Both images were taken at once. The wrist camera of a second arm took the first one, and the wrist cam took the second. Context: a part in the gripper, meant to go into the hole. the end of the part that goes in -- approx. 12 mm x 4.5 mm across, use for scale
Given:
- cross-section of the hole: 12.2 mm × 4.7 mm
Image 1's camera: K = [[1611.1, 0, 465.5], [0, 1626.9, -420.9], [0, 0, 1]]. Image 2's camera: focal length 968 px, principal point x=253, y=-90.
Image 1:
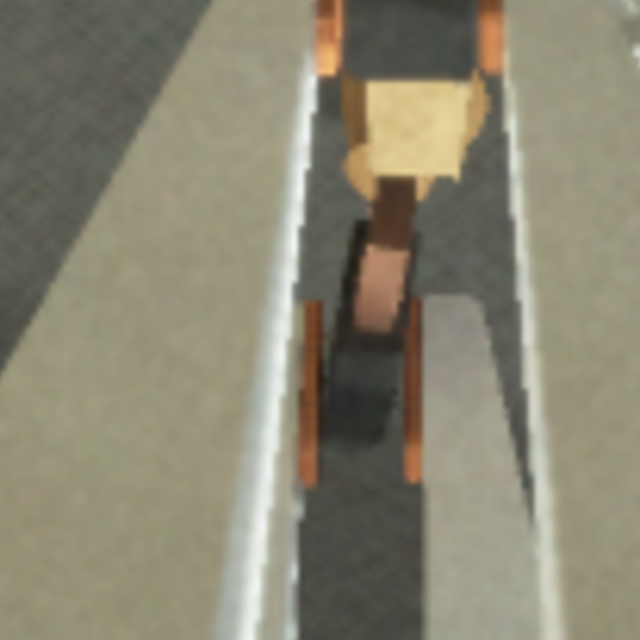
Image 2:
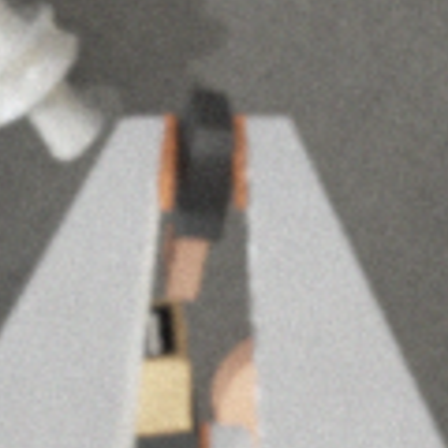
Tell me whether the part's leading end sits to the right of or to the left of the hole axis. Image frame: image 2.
right
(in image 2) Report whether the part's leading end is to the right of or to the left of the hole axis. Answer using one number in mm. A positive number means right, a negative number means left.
3.4
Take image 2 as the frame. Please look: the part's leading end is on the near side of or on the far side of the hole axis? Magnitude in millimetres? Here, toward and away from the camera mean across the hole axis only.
near side, 1.1 mm
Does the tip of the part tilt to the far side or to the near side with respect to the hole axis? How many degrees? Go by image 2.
near side, 1°
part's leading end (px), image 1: x=394, y=205
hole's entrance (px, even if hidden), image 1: x=423, y=119
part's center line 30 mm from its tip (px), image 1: x=355, y=396
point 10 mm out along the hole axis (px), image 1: x=427, y=191
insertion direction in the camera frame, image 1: [-0.03, -0.91, -0.42]
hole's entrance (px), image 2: x=158, y=329
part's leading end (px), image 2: x=178, y=276
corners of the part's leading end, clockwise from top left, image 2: x=162, y=253, x=188, y=255, x=195, y=300, x=166, y=298
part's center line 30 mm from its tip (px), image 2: x=213, y=109
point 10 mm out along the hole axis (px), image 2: x=157, y=277
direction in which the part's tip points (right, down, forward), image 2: [-0.20, 0.95, 0.22]
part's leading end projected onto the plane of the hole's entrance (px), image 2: x=179, y=332
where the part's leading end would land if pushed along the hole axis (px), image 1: x=390, y=126
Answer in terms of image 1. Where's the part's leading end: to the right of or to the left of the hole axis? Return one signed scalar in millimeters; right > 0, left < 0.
-3.5
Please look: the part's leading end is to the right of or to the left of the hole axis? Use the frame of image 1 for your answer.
left
